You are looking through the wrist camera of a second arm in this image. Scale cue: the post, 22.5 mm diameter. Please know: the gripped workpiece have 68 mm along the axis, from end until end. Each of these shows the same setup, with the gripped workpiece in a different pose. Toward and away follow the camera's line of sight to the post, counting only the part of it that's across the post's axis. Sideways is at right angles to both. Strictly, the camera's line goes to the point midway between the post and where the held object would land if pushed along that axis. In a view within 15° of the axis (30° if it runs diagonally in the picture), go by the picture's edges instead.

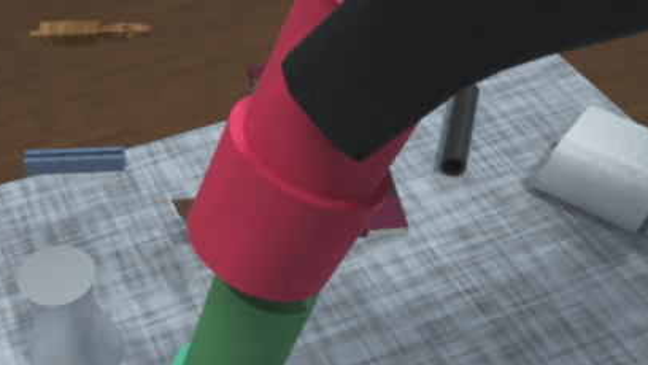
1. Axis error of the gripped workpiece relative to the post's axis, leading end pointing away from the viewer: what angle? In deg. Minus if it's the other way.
4.1

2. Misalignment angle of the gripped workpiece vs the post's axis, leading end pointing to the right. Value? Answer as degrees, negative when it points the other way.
-5.6

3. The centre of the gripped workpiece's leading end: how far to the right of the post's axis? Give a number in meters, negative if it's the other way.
-0.0045

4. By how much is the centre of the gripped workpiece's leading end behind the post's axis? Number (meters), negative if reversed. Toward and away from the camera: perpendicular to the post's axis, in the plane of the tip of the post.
-0.0053
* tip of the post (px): x=269, y=278

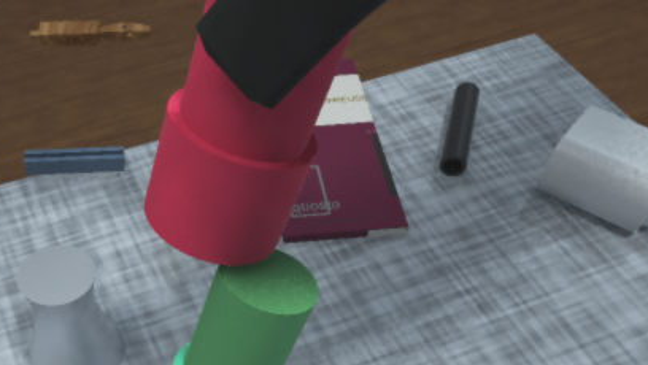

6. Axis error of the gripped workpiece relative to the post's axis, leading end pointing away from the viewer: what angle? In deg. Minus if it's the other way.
0.0

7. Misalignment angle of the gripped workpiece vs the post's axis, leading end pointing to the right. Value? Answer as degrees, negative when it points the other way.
0.0

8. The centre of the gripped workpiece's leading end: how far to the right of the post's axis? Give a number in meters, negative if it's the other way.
-0.0160

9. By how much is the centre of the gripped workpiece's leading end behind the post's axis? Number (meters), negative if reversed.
0.0086
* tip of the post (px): x=269, y=278

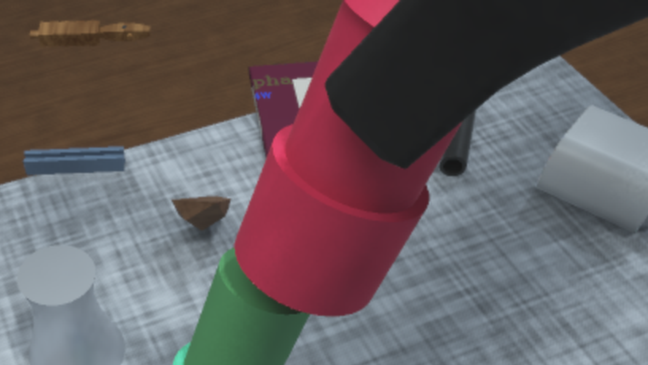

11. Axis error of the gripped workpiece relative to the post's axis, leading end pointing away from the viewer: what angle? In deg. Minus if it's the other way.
0.6

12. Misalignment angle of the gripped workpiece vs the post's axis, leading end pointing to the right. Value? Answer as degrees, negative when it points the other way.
-0.8

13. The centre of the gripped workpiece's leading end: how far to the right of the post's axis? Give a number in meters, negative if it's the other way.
0.0056
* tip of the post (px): x=269, y=278

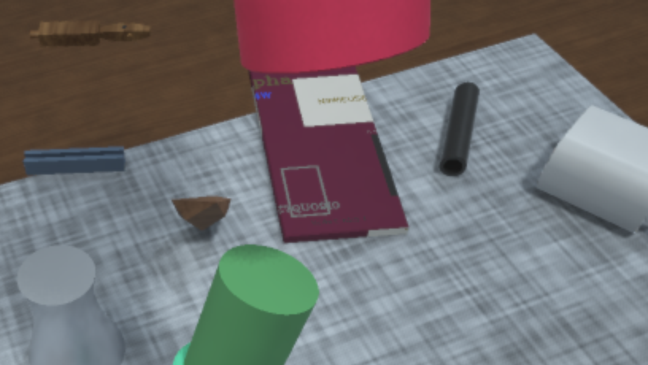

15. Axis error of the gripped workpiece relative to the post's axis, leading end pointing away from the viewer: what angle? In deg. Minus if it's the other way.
-6.3

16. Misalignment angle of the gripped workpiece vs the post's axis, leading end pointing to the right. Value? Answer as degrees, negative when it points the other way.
26.4

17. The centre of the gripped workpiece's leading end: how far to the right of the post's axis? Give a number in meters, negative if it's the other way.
-0.0054

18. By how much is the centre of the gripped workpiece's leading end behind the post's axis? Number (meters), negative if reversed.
0.0004
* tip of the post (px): x=269, y=278

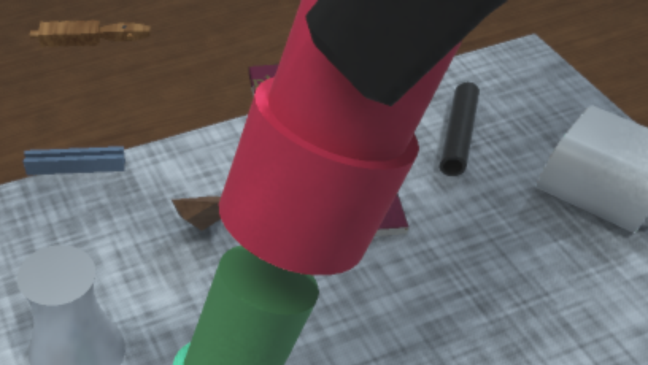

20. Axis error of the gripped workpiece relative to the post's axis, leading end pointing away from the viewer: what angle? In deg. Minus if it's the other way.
0.0

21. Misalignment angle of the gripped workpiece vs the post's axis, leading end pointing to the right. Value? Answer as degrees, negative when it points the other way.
0.0

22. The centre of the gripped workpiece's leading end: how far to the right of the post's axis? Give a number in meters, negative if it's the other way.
0.0000

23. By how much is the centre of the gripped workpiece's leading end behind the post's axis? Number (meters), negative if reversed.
0.0000
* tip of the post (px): x=269, y=278

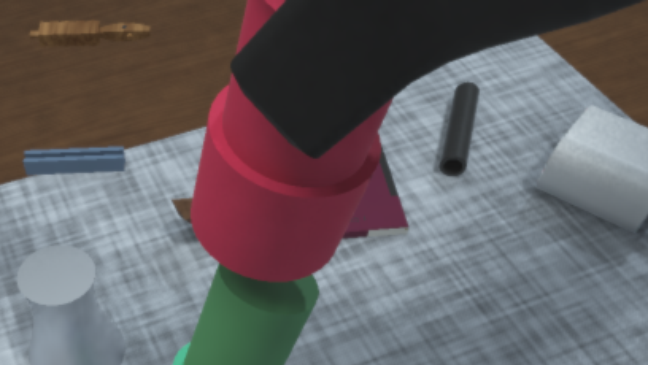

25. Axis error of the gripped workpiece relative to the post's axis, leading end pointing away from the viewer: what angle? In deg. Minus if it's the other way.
14.7

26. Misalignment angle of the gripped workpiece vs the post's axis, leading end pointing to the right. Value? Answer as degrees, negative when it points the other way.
1.9

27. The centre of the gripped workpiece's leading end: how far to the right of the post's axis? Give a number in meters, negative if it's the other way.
-0.0052

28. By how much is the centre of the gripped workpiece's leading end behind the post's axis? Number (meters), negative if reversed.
0.0002
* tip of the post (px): x=269, y=278

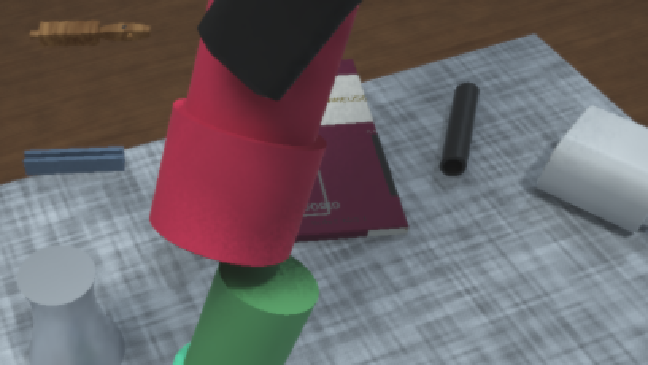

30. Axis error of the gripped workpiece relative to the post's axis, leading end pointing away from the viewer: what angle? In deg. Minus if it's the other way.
-14.0

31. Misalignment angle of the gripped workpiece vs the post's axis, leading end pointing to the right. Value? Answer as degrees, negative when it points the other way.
4.5

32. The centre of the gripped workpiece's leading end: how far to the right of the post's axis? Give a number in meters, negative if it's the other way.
-0.0131

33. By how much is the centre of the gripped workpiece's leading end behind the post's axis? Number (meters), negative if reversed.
0.0015
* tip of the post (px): x=269, y=278

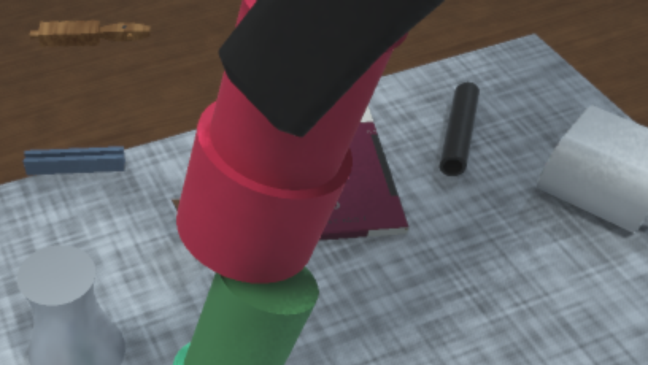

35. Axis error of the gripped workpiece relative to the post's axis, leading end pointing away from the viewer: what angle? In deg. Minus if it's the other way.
8.8

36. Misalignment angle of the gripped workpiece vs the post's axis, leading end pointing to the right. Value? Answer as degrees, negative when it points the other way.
0.6

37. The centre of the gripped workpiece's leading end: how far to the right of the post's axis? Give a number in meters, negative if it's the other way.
-0.0086

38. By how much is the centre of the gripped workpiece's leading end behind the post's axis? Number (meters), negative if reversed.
0.0075
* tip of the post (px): x=269, y=278
